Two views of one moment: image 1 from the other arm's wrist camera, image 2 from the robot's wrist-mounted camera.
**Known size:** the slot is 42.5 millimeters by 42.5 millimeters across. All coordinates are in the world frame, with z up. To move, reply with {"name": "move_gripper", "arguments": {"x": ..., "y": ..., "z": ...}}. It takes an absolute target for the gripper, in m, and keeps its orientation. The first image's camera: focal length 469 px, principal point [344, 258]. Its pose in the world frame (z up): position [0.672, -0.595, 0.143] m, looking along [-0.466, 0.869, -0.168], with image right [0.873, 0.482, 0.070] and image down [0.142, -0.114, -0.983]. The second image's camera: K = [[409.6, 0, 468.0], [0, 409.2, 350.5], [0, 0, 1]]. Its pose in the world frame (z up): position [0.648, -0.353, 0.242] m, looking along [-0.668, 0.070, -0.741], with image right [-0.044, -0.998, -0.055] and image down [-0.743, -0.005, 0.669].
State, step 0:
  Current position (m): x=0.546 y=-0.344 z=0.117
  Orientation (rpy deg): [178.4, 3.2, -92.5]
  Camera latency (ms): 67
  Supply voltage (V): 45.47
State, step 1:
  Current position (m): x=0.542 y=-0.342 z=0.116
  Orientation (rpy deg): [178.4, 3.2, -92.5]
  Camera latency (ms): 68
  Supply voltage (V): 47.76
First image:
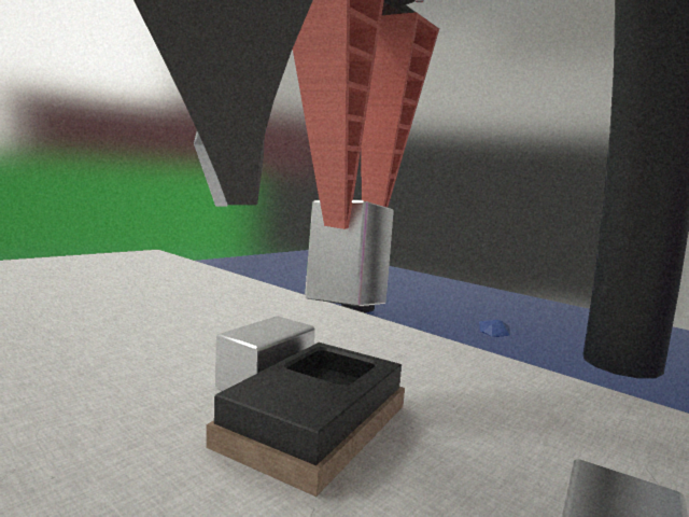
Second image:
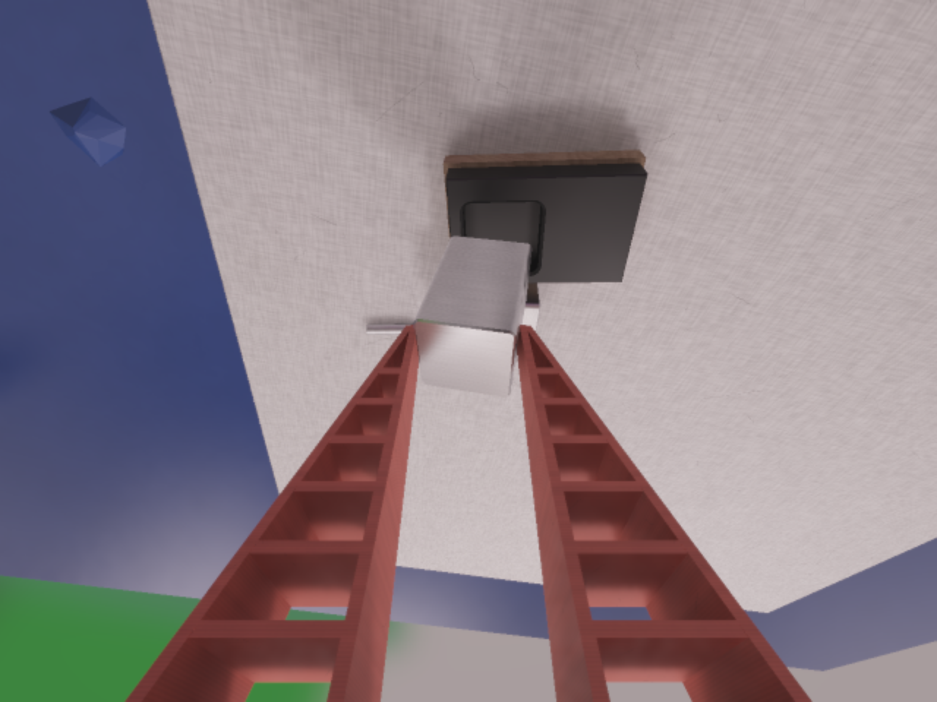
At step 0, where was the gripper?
x=0.546 y=-0.344 z=0.117
